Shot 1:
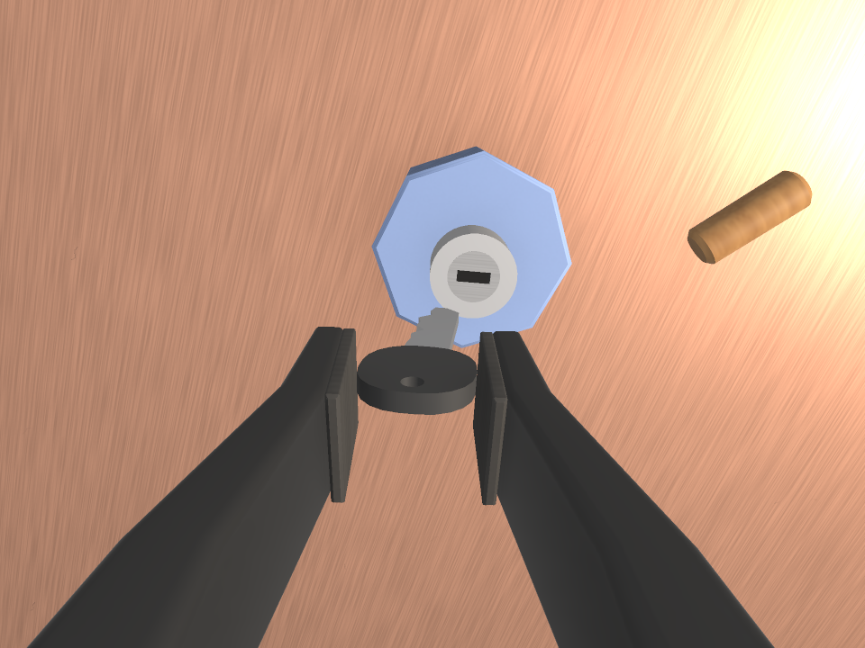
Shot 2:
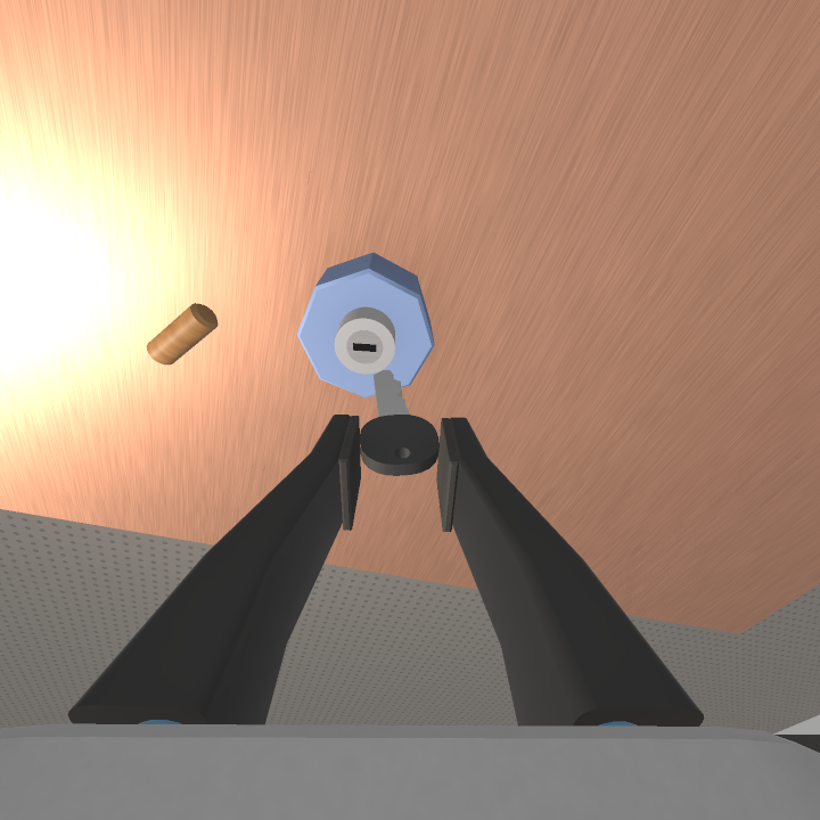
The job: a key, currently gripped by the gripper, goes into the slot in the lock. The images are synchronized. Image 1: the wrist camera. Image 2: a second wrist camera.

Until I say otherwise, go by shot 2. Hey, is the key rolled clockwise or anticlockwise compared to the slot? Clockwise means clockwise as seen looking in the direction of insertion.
Anticlockwise
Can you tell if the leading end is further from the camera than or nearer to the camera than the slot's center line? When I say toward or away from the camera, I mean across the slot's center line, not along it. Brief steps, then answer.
Shot 2: leading end at (386, 373), slot at (364, 347)
Shot 1: leading end at (441, 313), slot at (473, 277)
Let g be the gap along the axis, d the offset away from shot 2's camera, and s the offset to the right in shot 2
s ≈ 9.1 mm
In shot 2 it looks 7.4 mm out along the axis: 0.42 g + 0.91 d - 0.06 s = 7.4
In shot 1 it looks 6.4 mm out along the axis: 0.27 g - 0.88 d - 0.4 s = 6.4
Solving: g = 26.2 mm, d = -3.4 mm
So: Nearer
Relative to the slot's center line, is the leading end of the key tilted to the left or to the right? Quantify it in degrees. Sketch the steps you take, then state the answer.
Leading end at (386, 373)
30 mm back along its center line: (395, 425)
If it were straight, that would be at (383, 424)
The difference has a component of 13.0 px to the right
At about 3.52 px/mm, that's 13.0 / 3.52 = 3.7 mm
Its tail end leans asin(3.7 / 30) = 7° that way, so its leading end points to the left
So: Left, 7 degrees
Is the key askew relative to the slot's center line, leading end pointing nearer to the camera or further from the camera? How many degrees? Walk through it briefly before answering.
Leading end at (386, 373)
30 mm back along its center line: (395, 425)
If it were straight, that would be at (383, 424)
The difference has a component of 0.0 px nearer to the camera
At about 2.86 px/mm, that's 0.0 / 2.86 = 0.0 mm
Its tail end leans asin(0.0 / 30) = 0° that way
So: 0 degrees
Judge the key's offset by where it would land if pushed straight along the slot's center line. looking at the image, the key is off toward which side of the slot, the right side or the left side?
the right side
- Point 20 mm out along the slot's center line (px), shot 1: (478, 297)
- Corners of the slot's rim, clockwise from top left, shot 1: (457, 270), (491, 272), (489, 284), (456, 281)
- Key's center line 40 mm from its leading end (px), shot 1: (415, 381)
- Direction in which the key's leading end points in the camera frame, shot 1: [0.12, -0.31, 0.94]
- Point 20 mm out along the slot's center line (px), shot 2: (360, 370)
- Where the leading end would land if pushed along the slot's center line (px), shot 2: (388, 343)
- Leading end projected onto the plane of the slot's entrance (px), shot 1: (439, 283)
